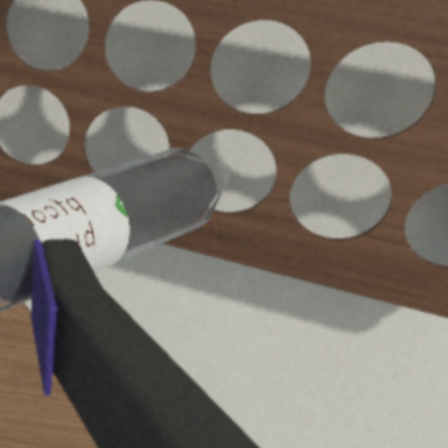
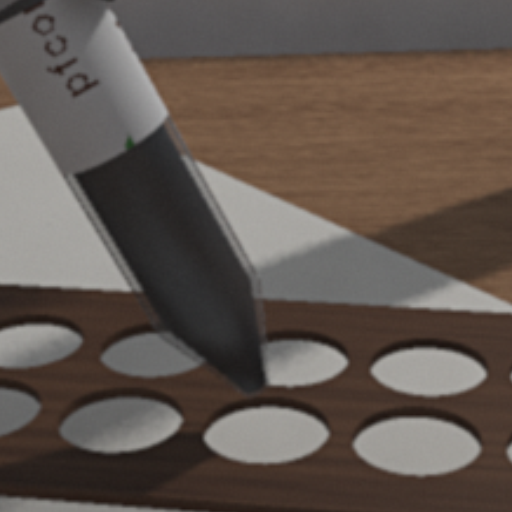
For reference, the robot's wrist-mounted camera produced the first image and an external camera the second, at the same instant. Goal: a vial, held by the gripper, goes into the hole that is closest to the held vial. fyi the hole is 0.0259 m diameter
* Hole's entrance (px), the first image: [228, 173]
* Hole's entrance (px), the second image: [266, 428]
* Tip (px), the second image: [257, 389]
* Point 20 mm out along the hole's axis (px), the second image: [263, 341]
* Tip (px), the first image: [220, 174]
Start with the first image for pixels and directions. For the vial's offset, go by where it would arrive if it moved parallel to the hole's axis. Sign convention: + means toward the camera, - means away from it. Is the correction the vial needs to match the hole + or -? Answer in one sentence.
The correction is -.
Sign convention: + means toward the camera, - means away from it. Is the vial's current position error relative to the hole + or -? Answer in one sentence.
The error is +.
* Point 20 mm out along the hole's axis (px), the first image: [221, 195]
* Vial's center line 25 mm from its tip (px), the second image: [198, 287]
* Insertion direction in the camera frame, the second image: [0.02, 0.87, 0.50]
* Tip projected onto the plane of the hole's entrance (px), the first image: [223, 166]
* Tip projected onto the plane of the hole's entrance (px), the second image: [258, 423]
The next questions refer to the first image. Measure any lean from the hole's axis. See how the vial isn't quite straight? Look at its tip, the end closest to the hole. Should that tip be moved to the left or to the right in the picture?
Left
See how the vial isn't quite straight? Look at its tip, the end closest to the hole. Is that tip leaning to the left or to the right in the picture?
Right
